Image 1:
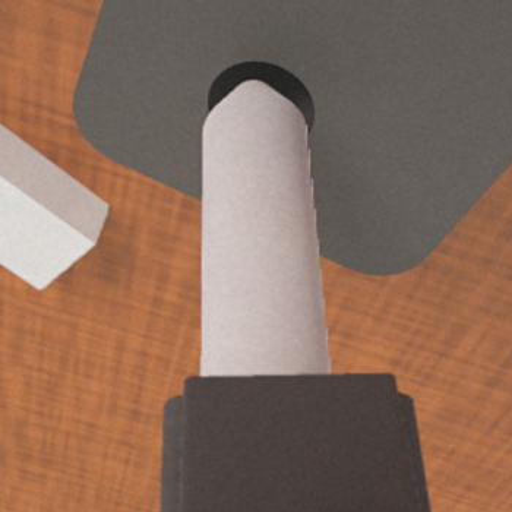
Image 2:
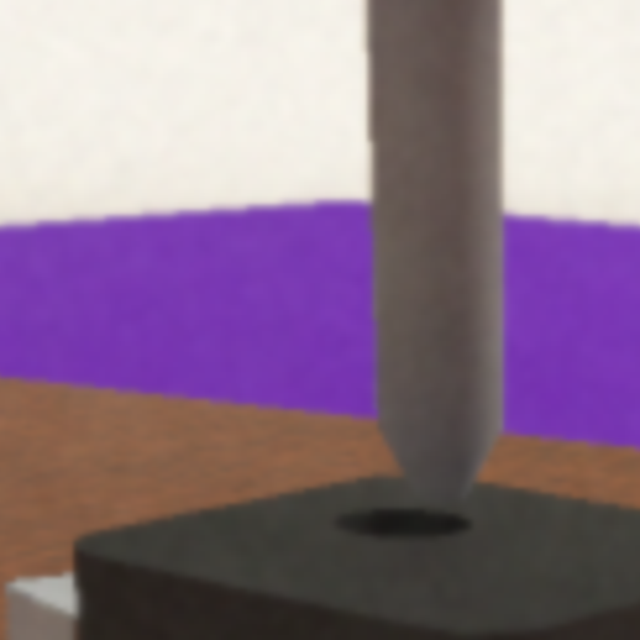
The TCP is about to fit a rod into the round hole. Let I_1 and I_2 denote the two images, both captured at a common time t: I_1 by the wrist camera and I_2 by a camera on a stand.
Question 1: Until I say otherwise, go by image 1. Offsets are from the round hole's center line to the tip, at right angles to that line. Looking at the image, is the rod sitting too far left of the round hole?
Yes

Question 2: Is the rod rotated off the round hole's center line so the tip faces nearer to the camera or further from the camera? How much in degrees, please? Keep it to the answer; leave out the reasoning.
Further, 5°

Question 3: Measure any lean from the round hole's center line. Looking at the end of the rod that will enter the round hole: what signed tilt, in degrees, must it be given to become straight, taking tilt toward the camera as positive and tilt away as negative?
5°

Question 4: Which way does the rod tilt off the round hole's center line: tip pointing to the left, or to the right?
Left

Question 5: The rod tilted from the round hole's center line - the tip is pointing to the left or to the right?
Left

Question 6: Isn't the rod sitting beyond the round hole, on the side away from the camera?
No

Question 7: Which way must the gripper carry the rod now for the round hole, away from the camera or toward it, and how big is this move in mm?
Away from the camera, 3.4 mm.

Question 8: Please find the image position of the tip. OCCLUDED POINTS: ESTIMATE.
(253, 98)

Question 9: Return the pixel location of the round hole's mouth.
(260, 109)

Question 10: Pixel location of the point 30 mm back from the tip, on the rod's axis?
(261, 288)

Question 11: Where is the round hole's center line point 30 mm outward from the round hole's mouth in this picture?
(206, 295)

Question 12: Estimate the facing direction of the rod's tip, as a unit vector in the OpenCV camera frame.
[-0.02, -0.81, 0.58]

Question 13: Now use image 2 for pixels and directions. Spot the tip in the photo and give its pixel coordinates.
(441, 494)

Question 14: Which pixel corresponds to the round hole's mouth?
(402, 523)

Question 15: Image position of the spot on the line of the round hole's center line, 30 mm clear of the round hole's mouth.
(405, 188)

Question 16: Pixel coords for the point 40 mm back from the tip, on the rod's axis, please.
(435, 49)

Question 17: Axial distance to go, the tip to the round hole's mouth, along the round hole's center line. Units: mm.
2.9 mm

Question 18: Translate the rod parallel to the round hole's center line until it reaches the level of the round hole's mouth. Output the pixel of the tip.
(441, 525)

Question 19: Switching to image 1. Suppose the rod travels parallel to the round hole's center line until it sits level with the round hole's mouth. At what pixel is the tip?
(257, 83)

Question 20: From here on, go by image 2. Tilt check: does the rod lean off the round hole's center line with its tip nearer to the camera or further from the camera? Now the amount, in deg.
Further, 13°
